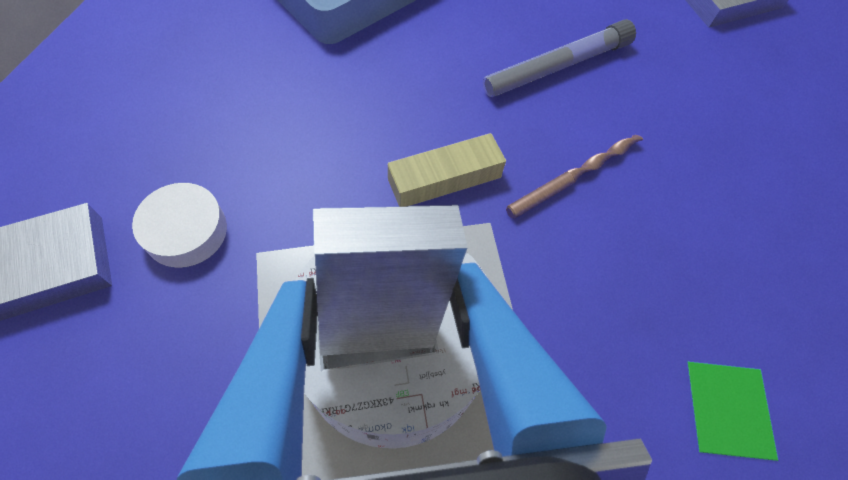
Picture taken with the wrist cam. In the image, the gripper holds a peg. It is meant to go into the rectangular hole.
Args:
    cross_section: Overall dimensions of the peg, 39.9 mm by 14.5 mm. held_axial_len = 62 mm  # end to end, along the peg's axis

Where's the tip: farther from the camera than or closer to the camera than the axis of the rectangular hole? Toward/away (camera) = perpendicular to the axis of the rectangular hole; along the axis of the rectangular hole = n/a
farther
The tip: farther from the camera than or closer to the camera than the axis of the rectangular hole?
farther
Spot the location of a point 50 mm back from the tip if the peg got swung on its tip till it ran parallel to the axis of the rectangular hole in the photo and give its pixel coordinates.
(370, 279)
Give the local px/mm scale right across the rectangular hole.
2.7
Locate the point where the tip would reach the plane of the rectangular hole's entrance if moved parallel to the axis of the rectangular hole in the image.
(376, 336)
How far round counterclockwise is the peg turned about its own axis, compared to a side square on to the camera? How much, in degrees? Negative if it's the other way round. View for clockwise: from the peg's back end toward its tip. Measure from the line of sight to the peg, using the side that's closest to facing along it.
12
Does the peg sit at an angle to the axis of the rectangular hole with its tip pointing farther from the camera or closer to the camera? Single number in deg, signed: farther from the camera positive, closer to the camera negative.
-9
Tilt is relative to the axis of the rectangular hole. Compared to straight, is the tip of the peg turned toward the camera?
Yes
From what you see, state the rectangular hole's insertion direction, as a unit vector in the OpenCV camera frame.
[-0.05, 0.45, 0.89]
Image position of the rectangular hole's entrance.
(377, 339)
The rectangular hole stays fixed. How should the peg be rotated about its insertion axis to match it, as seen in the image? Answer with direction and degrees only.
counterclockwise 3 degrees
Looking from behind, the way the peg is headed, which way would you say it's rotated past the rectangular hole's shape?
Clockwise.
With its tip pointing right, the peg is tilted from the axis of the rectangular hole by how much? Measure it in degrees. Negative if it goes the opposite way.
-6
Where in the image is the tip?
(376, 332)
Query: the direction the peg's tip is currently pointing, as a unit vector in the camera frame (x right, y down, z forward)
[-0.13, 0.59, 0.80]
